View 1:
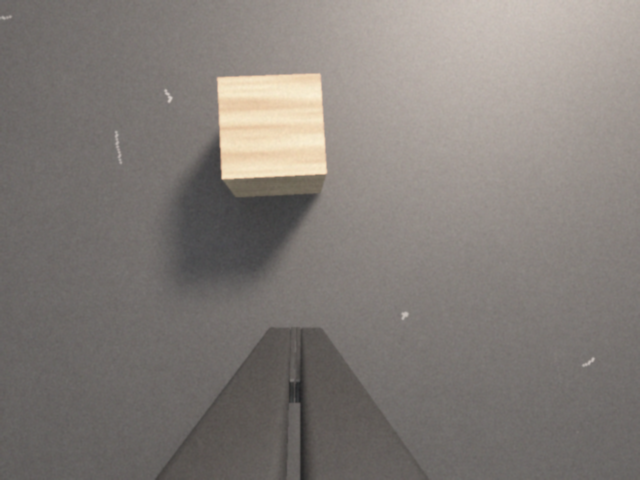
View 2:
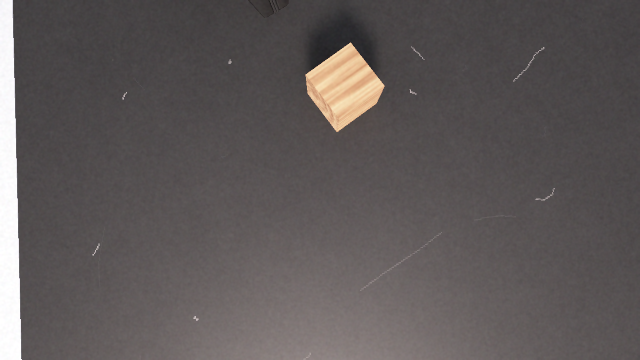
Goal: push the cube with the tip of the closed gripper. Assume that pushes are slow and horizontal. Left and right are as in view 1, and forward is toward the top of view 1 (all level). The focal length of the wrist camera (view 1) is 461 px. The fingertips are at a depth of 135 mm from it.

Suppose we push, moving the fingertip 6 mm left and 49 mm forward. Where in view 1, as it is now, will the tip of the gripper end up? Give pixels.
[277, 172]

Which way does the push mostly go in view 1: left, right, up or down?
up

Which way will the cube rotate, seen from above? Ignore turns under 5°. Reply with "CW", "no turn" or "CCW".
no turn

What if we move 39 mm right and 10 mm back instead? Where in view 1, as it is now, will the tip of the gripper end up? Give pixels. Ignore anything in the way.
[427, 371]
